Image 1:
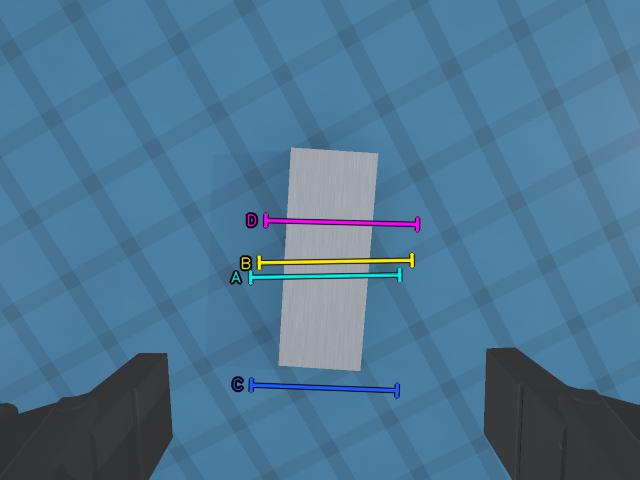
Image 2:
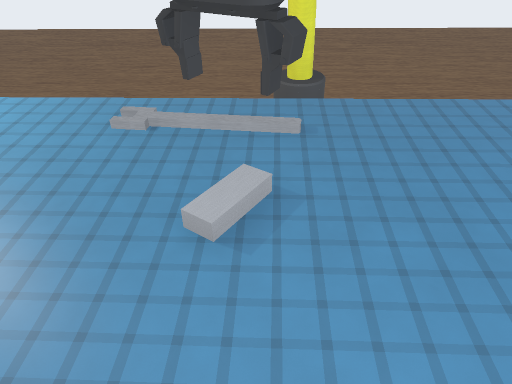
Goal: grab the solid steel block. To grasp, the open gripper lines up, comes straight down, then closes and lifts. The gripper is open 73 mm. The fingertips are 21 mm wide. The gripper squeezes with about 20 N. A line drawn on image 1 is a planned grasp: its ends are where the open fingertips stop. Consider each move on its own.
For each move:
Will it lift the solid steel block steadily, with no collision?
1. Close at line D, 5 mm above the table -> Yes.
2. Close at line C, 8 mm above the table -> No.
